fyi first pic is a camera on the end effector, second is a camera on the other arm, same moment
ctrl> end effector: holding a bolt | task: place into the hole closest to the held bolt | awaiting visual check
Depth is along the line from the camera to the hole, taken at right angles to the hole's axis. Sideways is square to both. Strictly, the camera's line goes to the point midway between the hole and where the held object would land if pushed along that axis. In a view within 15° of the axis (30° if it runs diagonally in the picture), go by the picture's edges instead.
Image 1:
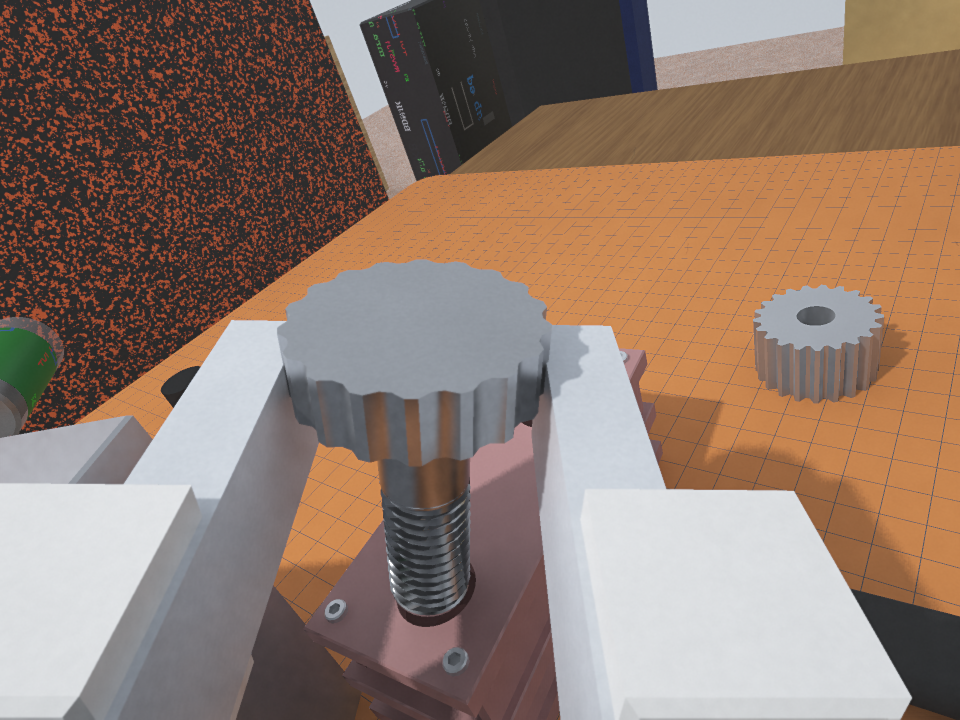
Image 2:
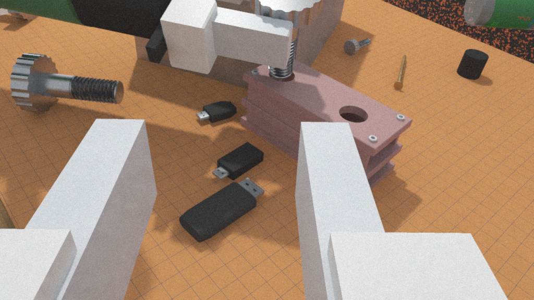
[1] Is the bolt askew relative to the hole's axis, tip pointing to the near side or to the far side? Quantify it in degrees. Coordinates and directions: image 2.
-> 18° to the far side

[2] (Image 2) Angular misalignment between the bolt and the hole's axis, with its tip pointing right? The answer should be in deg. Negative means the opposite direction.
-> 2

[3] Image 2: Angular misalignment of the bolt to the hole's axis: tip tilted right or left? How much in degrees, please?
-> 2° right

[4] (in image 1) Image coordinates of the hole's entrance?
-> [435, 587]

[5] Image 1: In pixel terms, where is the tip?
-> [430, 583]

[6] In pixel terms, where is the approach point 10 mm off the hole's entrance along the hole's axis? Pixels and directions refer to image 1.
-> [419, 558]

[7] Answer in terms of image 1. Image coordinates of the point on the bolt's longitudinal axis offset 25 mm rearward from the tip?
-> [425, 495]

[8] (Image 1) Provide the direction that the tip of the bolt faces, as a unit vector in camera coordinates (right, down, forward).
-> [-0.02, 0.82, 0.57]

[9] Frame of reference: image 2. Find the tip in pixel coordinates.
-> [280, 70]

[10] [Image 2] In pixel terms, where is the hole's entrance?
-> [281, 74]

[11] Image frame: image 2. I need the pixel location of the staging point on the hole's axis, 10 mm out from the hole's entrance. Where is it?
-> [283, 61]

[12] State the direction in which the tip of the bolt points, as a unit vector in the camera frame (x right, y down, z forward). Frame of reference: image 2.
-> [-0.03, 0.54, 0.84]

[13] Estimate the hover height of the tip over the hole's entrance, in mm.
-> 3

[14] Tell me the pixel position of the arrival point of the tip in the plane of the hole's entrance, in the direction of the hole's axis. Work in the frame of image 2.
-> [280, 74]

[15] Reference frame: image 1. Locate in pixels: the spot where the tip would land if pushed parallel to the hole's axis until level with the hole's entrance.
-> [435, 592]

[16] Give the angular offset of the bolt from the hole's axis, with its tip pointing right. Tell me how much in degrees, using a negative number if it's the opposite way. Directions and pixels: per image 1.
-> -16
